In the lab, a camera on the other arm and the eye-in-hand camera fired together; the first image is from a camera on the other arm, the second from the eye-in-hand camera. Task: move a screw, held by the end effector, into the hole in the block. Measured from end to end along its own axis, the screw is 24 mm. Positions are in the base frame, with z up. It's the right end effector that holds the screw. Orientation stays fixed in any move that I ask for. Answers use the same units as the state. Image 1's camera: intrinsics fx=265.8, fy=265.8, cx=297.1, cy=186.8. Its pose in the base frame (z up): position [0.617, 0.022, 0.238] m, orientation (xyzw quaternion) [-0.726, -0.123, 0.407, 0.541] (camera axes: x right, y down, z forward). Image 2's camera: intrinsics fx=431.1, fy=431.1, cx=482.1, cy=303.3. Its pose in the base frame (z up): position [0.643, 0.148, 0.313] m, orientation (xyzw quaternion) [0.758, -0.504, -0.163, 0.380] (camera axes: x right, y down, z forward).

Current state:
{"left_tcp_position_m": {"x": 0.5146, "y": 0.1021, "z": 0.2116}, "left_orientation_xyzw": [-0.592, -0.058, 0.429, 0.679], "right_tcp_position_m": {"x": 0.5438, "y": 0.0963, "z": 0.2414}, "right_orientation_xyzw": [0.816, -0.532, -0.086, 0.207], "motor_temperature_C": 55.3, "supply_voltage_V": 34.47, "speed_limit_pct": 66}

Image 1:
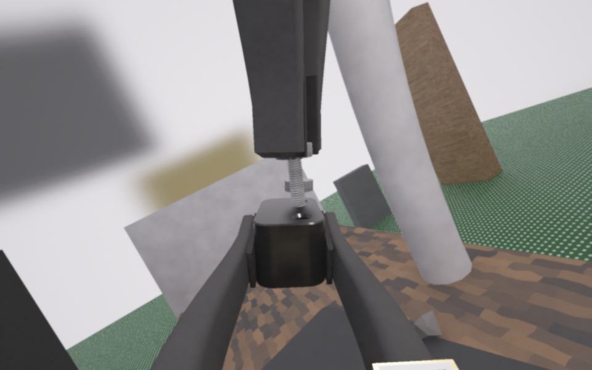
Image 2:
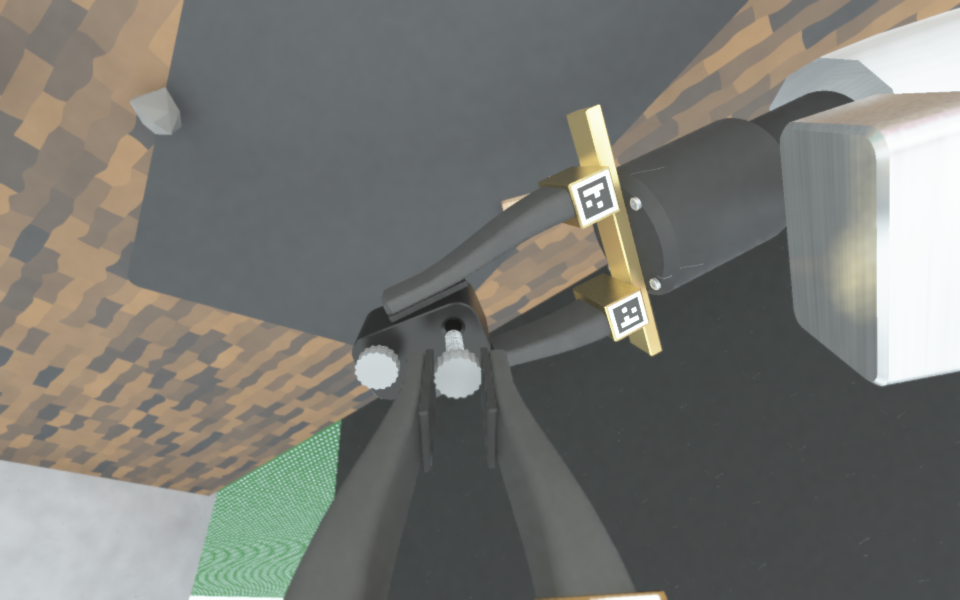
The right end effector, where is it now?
{"x": 0.5438, "y": 0.0963, "z": 0.2414}
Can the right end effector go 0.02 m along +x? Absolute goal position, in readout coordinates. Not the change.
{"x": 0.5638, "y": 0.0963, "z": 0.2414}
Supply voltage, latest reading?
34.47 V
